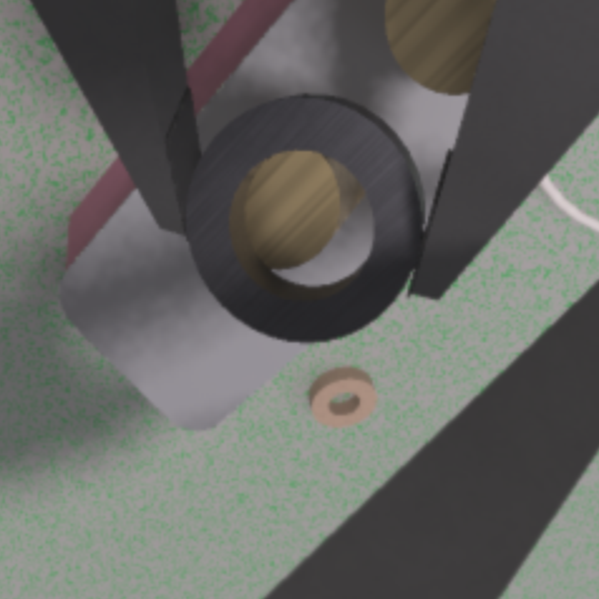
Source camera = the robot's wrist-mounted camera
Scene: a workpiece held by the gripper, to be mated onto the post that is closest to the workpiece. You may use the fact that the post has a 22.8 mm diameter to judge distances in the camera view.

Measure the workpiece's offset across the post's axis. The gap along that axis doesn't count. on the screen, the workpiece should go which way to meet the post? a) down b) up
b
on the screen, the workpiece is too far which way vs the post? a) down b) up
a
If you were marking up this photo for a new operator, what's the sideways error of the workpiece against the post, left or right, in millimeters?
Right, 6.8 mm
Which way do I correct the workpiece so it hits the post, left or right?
left
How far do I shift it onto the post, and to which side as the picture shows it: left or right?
6.8 mm to the left
